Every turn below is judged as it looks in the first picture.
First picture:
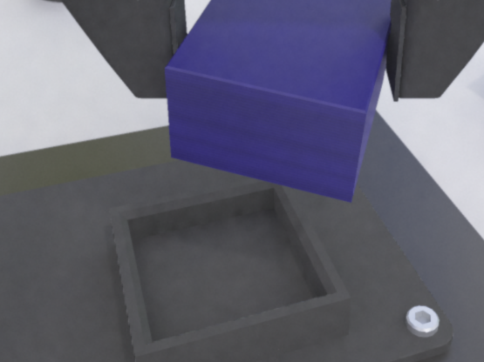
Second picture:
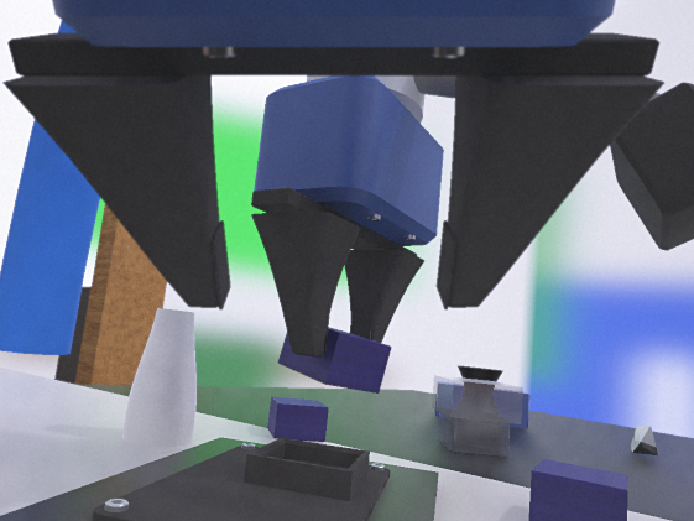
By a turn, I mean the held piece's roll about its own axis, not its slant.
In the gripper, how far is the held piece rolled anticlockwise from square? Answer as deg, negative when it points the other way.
-16
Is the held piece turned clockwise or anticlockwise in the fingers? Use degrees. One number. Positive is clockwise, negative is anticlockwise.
16
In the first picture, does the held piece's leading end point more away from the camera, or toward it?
Away
